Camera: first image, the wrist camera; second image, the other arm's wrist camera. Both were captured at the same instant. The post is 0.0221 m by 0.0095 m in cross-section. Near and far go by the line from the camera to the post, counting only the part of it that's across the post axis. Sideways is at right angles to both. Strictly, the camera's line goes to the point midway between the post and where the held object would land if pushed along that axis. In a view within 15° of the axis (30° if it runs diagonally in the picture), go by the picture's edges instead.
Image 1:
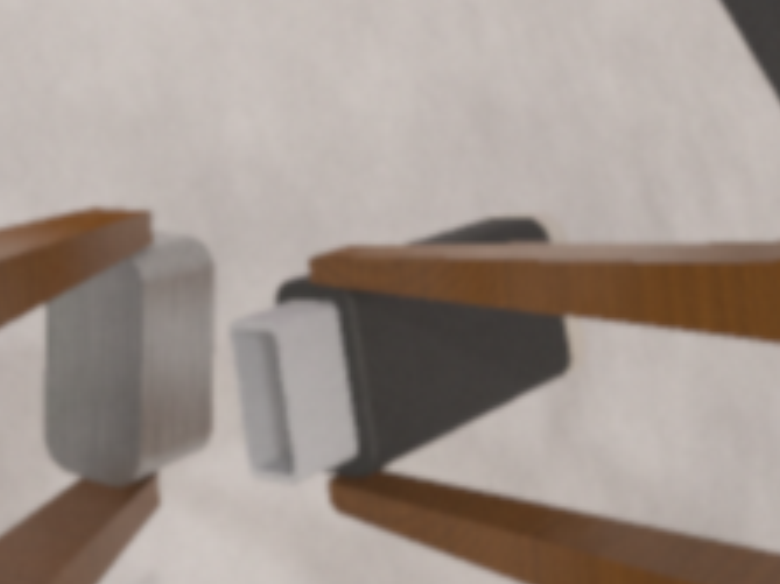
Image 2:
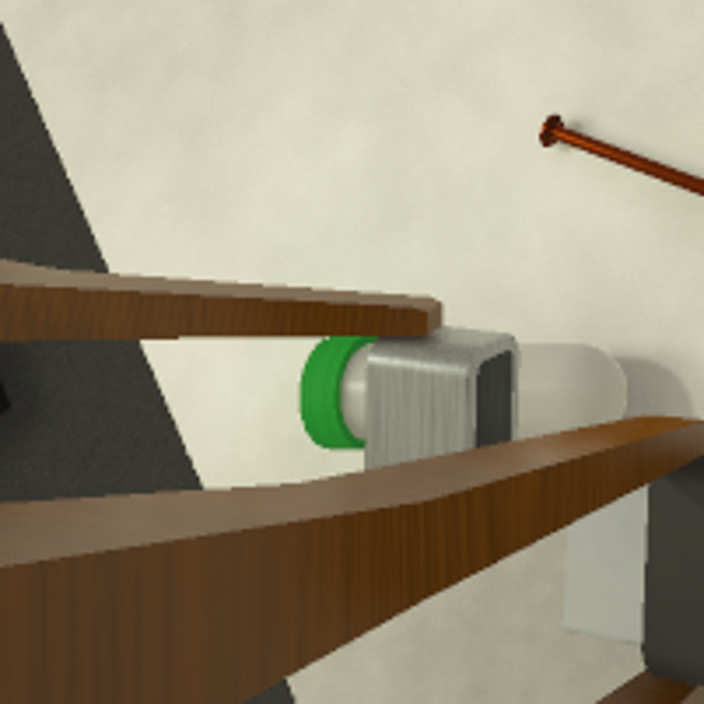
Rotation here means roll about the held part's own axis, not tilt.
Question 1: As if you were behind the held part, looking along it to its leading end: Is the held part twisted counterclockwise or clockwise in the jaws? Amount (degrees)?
0°
